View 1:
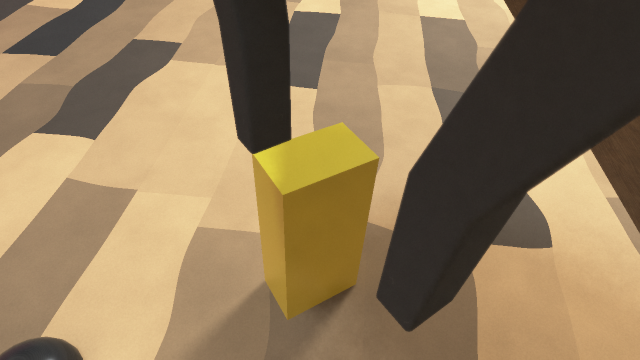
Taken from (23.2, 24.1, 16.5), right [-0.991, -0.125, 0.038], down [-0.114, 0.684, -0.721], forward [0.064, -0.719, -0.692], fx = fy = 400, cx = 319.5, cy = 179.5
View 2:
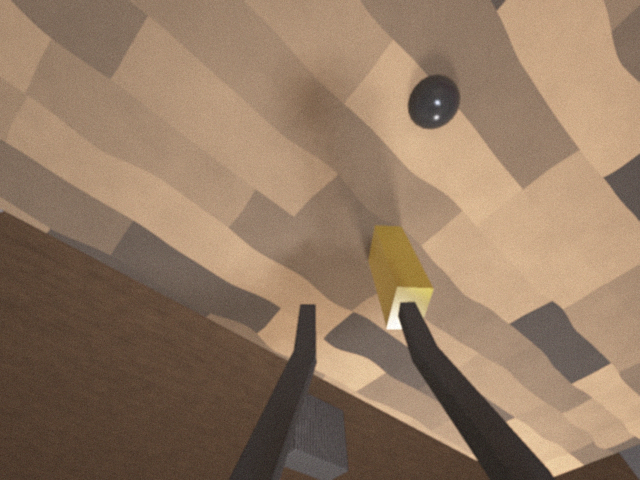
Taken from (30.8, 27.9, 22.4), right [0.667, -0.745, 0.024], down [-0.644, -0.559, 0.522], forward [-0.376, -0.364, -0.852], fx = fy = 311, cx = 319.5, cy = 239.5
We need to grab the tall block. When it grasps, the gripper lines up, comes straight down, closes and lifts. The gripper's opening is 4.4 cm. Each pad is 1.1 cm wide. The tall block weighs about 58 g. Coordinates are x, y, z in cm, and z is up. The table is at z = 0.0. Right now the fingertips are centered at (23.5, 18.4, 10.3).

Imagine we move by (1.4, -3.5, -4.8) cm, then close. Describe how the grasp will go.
It's held firmly, and lifts cleanly.
